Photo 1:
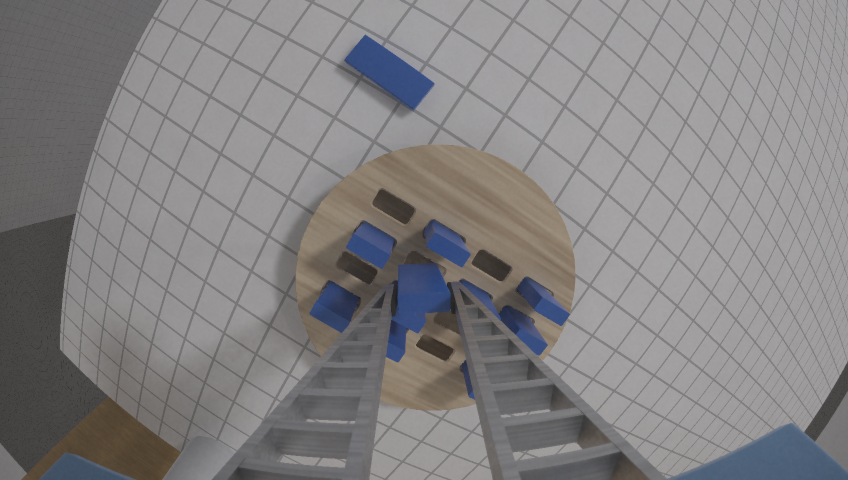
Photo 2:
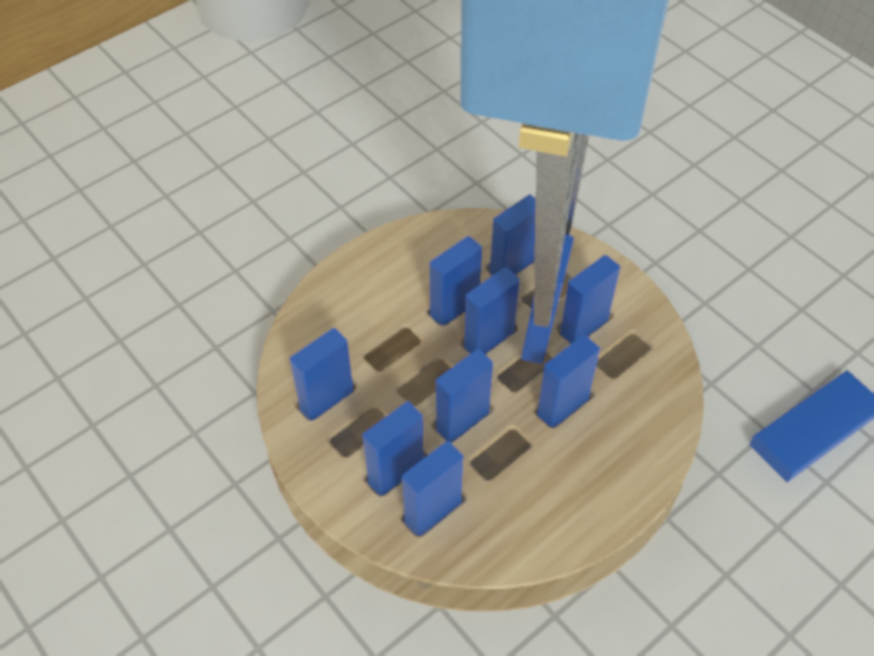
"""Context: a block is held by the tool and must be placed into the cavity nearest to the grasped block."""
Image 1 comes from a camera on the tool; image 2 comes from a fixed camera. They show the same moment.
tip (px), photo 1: (418, 271)
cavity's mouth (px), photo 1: (424, 267)
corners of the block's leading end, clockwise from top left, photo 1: (398, 264), (437, 262), (437, 278), (398, 280)
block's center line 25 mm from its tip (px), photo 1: (420, 284)
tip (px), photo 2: (537, 339)
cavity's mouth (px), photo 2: (525, 367)
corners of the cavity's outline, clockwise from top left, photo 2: (494, 375), (537, 342), (556, 359), (514, 392)
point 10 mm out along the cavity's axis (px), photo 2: (527, 352)
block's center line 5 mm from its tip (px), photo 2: (539, 332)
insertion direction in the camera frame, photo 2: [0.00, 0.58, 0.81]
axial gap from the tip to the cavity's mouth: 14.6 mm
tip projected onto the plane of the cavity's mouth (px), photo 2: (534, 360)
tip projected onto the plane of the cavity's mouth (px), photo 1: (417, 263)
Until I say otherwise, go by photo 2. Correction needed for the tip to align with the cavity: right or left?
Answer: left
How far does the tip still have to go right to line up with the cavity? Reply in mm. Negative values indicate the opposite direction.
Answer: -2.8
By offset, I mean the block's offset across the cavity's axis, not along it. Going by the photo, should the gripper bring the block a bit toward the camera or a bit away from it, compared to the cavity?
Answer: A bit toward the camera, 3.5 mm.
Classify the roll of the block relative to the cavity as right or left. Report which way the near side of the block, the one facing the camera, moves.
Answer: right
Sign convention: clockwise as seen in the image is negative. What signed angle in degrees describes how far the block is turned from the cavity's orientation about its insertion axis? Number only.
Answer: 34
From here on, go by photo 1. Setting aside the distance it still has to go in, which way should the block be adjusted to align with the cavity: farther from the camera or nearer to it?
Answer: Farther
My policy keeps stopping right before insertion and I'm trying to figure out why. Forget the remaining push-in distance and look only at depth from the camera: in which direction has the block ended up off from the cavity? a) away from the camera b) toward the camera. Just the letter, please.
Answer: b
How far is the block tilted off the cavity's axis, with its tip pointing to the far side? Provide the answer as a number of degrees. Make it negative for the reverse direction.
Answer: +3
